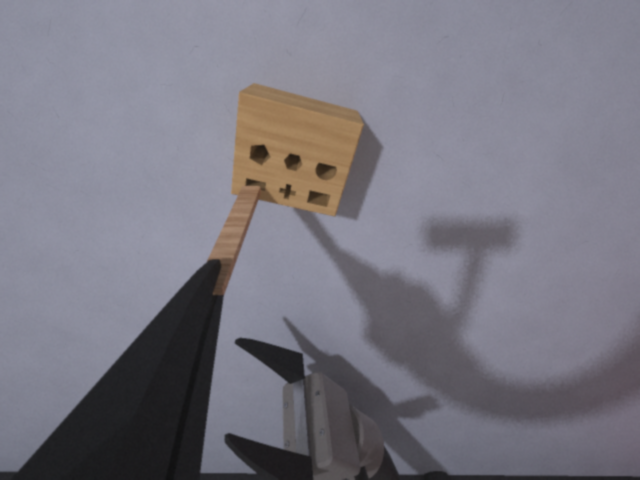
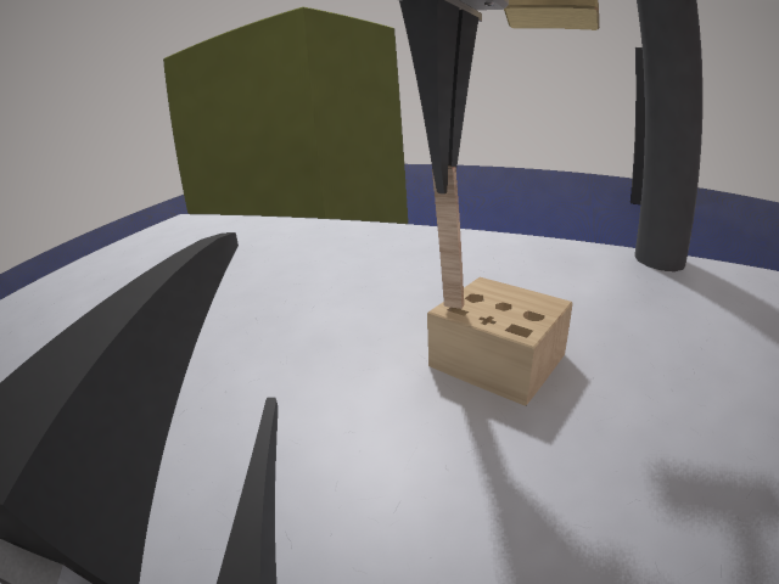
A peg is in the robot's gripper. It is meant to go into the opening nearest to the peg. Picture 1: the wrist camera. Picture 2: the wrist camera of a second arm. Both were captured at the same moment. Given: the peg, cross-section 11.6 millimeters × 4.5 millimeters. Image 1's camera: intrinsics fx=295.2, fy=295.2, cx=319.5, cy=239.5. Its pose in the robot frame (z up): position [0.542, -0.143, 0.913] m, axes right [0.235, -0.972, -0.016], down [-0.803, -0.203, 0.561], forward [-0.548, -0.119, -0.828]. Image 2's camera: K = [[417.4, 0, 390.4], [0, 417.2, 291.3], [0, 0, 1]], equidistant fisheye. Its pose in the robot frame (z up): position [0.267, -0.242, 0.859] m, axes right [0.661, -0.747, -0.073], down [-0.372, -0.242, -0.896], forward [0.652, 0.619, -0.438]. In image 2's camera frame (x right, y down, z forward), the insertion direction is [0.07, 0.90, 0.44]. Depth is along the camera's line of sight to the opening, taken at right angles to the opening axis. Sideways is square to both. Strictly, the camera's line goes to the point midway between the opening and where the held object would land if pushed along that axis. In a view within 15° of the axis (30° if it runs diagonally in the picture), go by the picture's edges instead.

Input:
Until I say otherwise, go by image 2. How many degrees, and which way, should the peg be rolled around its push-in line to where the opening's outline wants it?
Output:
13° clockwise.

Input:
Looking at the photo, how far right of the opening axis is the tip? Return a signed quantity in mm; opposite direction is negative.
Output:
-2.2

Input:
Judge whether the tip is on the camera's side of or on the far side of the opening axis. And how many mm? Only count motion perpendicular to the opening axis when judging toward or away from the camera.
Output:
Camera's side, 0.6 mm

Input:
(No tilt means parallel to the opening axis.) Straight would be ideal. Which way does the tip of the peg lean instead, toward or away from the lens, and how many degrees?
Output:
Away from the lens, 5°

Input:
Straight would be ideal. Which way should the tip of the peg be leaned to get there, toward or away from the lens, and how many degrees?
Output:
Toward the lens, 5°

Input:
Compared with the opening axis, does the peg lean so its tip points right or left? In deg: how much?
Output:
Right, 3°

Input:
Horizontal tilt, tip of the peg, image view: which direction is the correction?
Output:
Left
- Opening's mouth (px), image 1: [255, 184]
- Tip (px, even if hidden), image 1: [251, 188]
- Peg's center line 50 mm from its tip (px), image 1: [231, 237]
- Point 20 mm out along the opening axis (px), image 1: [249, 198]
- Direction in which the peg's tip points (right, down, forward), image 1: [0.03, -0.64, 0.77]
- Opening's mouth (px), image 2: [457, 311]
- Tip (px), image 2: [454, 306]
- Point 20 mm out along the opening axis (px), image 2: [457, 281]
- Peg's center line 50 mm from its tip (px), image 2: [449, 230]
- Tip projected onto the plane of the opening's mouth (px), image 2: [454, 311]
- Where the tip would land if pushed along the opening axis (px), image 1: [253, 186]

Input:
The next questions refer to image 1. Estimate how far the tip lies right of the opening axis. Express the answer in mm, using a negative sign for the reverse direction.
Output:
-0.9
